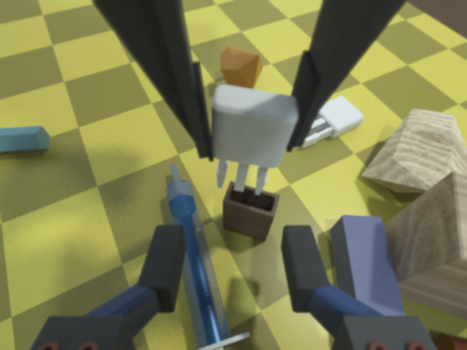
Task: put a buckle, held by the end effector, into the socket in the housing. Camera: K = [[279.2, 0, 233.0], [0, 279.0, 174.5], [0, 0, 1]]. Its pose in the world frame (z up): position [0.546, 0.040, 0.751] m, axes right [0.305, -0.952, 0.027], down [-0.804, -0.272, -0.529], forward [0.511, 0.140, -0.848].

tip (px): (239, 183)
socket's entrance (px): (251, 198)
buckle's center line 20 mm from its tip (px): (245, 154)
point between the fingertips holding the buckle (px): (248, 145)
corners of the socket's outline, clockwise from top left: (232, 184), (275, 197), (271, 212), (227, 199)
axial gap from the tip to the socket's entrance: 9 mm
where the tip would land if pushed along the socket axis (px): (238, 194)
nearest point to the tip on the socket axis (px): (253, 187)
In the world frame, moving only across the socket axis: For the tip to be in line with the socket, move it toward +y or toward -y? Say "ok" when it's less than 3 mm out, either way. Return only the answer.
-y
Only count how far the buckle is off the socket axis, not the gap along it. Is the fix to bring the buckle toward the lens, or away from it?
Toward the lens, 1 mm.
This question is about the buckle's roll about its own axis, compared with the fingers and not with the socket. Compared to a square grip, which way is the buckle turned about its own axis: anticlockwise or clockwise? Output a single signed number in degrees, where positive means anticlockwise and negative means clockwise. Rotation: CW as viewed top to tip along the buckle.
-16
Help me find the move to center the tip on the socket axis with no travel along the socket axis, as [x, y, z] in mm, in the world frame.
[0.0, -5.6, 0.0]
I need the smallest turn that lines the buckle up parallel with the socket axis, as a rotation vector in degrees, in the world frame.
[-3, 0, 0]
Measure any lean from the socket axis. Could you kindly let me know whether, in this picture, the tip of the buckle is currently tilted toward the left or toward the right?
The tip is tilted toward the left.
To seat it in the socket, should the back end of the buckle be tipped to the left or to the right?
left
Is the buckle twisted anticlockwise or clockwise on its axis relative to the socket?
anticlockwise
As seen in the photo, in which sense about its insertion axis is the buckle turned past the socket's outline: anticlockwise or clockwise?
anticlockwise
